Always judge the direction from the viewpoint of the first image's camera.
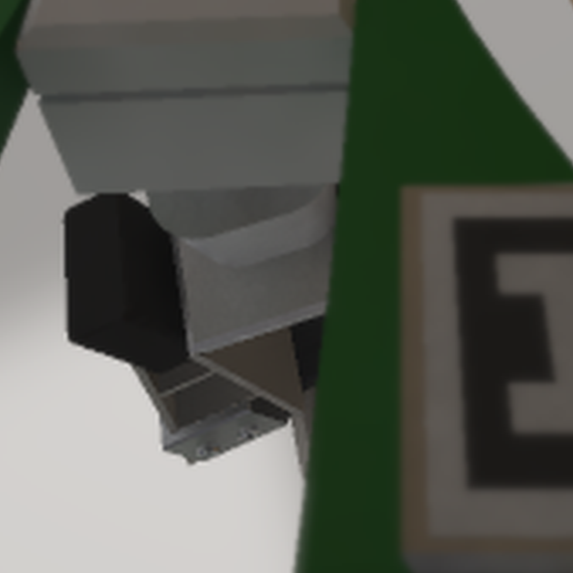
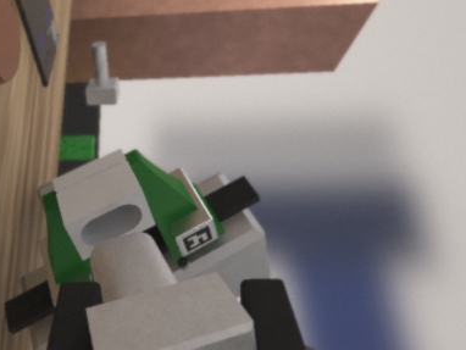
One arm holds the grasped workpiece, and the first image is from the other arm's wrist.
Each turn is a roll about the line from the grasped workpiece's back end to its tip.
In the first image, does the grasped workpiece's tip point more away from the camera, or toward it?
Toward
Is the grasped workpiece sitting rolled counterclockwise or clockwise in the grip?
Clockwise
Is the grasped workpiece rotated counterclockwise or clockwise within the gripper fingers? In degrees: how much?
Clockwise, 5.0°
